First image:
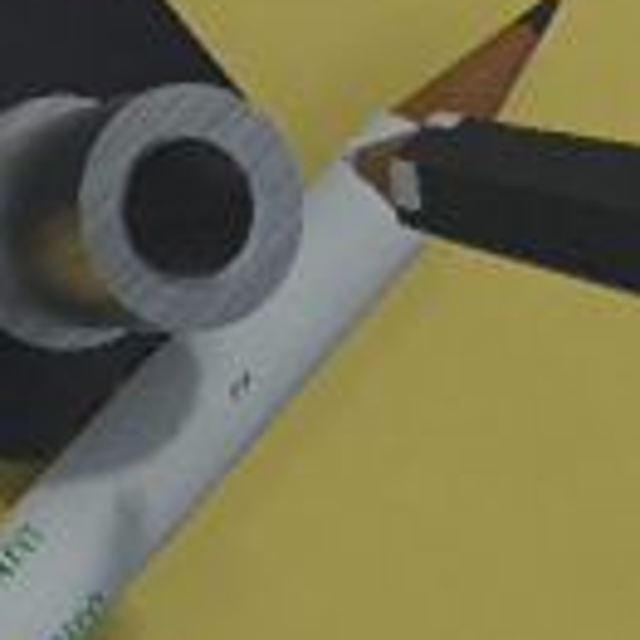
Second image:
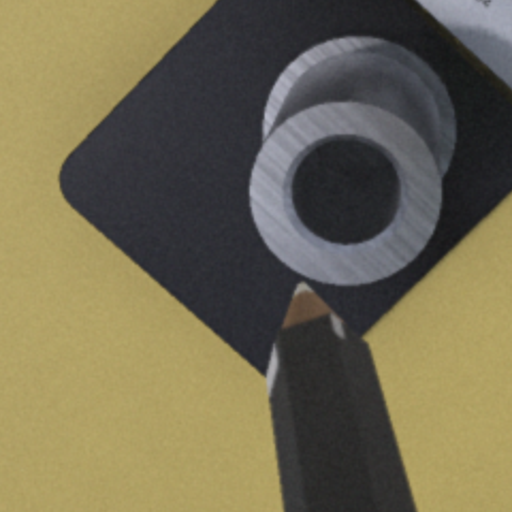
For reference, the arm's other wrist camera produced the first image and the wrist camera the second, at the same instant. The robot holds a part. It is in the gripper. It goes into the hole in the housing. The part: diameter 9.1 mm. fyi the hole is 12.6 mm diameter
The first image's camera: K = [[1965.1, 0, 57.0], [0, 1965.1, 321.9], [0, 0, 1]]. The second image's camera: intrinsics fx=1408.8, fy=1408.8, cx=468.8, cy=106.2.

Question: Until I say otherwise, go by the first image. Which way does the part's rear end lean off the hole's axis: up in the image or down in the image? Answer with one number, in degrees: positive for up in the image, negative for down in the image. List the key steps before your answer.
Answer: Leading end at [347, 156]
30 mm back along its center line: [564, 205]
If it were straight, that would be at [601, 119]
The difference has a component of 80.6 px down in the image
At about 16.62 px/mm, that's 80.6 / 16.62 = 4.8 mm
Its rear end leans asin(4.8 / 30) = 9° that way, so its leading end points up in the image
Answer: -9
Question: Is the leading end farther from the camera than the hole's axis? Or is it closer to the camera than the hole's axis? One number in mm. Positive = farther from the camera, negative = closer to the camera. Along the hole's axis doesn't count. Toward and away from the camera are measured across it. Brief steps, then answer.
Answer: The first image: leading end at [347, 156], hole at [194, 207]
The second image: leading end at [302, 287], hole at [345, 194]
Let g be the gap along the axis, d the offset away from the first image's camera, and s the offset downward in the first image
s ≈ -2.5 mm
In the first image it looks 11.7 mm out along the axis: 0.44 g + 0.9 d + 0.01 s = 11.7
In the second image it looks 9.4 mm out along the axis: 0.3 g - 0.88 d - 0.37 s = 9.4
Solving: g = 27.3 mm, d = -0.3 mm
Answer: -0.3
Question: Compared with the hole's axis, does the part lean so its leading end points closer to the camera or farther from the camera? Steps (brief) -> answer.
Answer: If it were straight, the part would be seen about 31° from end-on
It's seen about 26° from end-on
Its rear end leans 31 - 26 = 5° closer to the camera, so its leading end points farther from the camera
Answer: Farther
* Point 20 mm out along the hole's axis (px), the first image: [306, 194]
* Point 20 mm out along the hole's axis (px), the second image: [332, 252]
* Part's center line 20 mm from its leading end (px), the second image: [323, 388]
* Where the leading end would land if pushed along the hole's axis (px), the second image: [325, 201]
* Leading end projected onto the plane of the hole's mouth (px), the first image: [186, 180]
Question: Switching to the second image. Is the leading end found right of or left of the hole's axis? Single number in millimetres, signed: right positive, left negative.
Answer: -2.1
